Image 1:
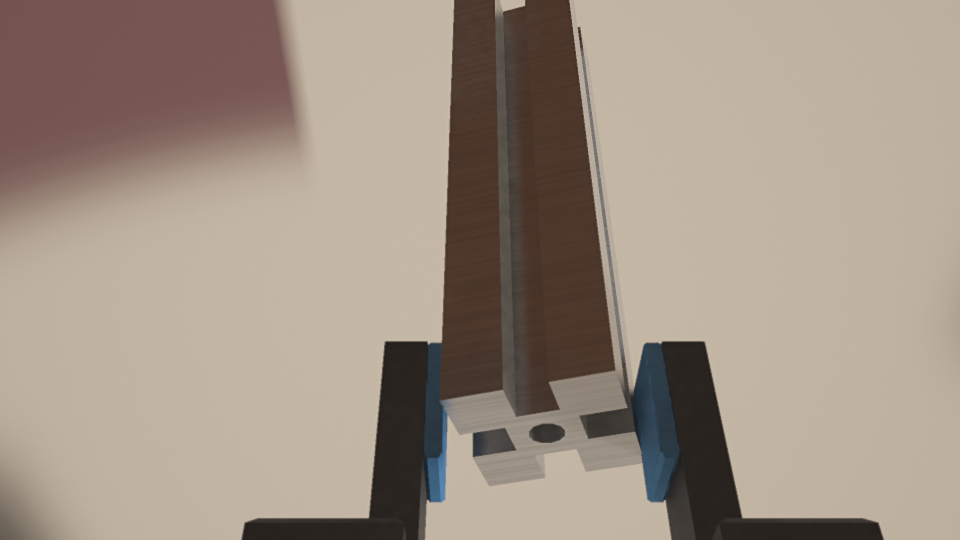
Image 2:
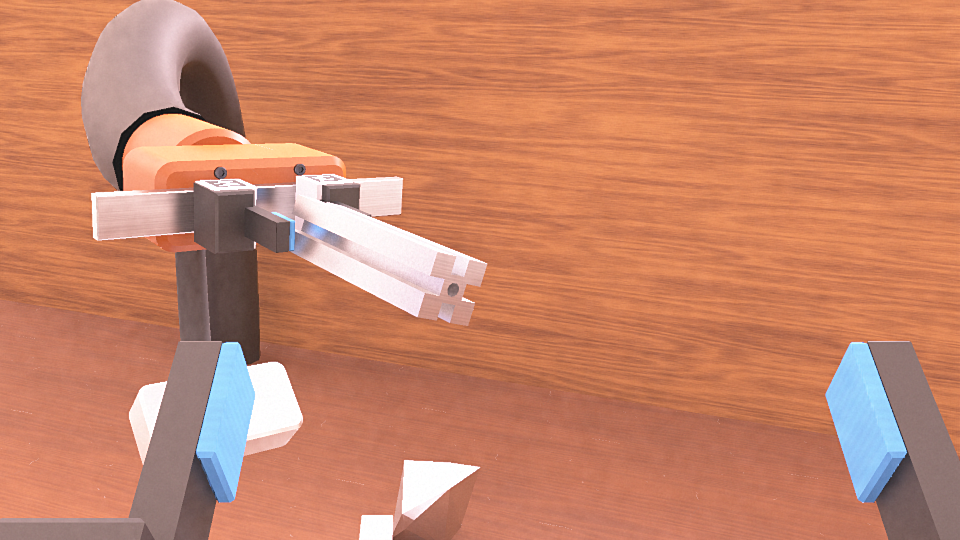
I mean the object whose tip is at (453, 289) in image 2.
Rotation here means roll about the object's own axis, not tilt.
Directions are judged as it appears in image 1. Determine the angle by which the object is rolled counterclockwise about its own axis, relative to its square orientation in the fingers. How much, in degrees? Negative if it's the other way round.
17
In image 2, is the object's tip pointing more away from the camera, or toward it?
Toward
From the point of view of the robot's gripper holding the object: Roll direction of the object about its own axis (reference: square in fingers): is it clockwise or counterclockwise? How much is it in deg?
Counterclockwise, 17 deg
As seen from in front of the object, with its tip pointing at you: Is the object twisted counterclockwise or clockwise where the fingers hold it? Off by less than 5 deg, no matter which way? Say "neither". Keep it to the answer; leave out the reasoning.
Clockwise
